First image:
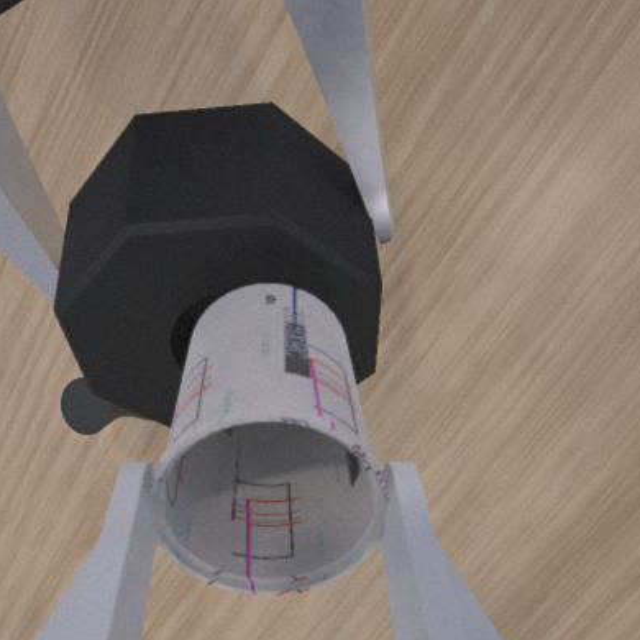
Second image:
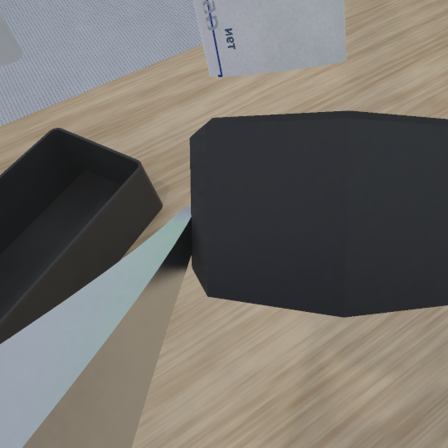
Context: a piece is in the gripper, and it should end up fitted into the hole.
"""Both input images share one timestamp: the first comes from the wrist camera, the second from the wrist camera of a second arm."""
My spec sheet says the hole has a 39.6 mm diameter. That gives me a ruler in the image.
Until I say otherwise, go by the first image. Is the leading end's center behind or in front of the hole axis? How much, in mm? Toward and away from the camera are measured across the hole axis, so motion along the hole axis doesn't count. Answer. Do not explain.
14.0 mm in front
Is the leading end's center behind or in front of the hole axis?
in front
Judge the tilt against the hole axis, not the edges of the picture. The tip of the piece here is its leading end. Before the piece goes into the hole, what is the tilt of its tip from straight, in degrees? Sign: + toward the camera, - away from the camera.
-19°
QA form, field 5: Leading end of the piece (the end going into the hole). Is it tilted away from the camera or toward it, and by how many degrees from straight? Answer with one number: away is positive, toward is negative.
19°
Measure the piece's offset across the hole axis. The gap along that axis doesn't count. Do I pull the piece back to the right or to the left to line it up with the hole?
left
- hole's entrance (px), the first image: (248, 345)
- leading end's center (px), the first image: (268, 357)
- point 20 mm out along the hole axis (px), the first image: (249, 409)
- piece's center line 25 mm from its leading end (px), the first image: (268, 421)
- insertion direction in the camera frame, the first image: [-0.03, -0.86, 0.50]
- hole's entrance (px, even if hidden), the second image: (316, 134)
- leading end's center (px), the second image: (278, 67)
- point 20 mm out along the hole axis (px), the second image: (318, 63)
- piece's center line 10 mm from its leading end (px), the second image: (272, 25)
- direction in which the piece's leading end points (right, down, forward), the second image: [0.11, 0.90, 0.41]
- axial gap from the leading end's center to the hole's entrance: 15.9 mm
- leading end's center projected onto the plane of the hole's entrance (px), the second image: (277, 129)
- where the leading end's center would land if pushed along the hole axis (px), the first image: (266, 305)
